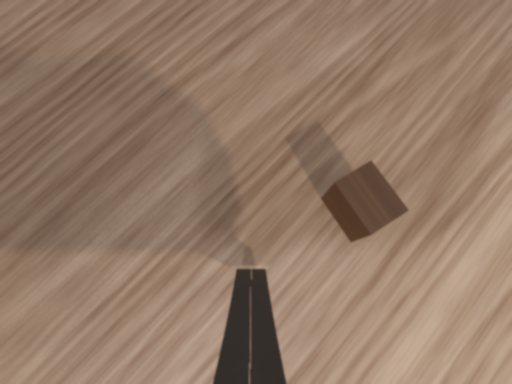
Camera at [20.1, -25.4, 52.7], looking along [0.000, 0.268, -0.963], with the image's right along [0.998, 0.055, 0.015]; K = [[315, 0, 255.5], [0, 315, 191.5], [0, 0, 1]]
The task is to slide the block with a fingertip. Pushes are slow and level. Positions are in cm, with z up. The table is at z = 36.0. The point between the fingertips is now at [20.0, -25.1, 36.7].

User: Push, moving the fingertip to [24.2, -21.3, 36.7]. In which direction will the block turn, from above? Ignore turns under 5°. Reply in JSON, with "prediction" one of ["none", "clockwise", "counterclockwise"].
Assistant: {"prediction": "clockwise"}

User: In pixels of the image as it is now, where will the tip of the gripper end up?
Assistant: [335, 202]

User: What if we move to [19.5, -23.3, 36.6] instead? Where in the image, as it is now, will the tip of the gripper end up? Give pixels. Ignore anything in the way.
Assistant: [243, 236]

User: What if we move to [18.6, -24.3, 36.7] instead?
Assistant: [223, 255]

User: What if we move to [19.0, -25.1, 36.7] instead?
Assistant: [229, 271]
